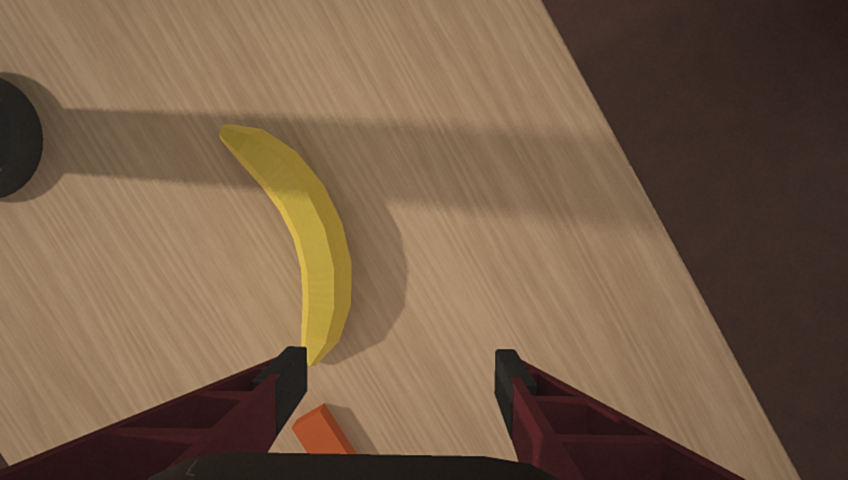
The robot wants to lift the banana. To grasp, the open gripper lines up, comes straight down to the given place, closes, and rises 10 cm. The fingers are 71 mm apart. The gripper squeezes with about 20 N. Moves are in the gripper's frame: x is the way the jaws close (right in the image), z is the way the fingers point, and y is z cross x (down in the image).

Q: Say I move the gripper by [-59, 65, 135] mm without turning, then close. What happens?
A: The fingers miss it, and close on air.

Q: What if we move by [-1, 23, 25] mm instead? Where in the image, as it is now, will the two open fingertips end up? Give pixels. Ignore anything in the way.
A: [322, 396] and [482, 399]

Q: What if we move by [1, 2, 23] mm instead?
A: [326, 353] and [489, 355]

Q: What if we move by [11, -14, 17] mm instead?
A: [346, 322] and [516, 324]

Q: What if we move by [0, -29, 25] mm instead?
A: [323, 282] and [487, 284]
